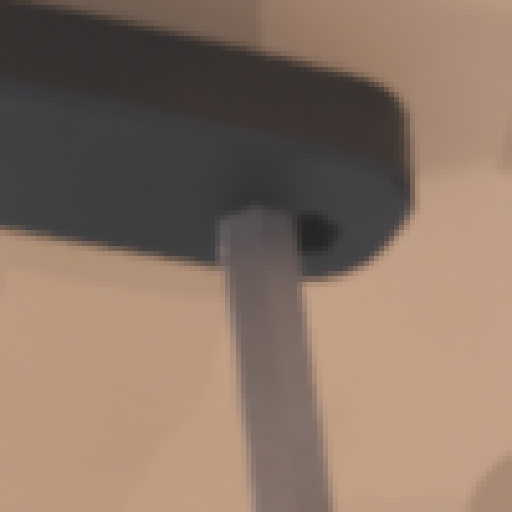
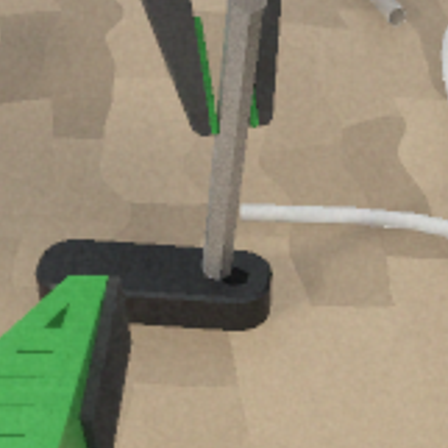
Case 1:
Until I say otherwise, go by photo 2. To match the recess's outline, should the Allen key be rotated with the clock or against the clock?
with
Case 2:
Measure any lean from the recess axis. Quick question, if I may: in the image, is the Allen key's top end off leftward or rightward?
It is off 5° rightward.
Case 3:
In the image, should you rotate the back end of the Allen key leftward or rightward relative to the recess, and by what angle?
Leftward, 5°
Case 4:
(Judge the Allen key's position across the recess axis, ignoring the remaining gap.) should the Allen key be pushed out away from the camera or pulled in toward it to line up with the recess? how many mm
pulled in toward the camera, 1.4 mm
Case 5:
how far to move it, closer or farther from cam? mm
closer, 1.4 mm
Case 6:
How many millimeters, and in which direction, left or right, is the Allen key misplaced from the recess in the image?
4.9 mm, left
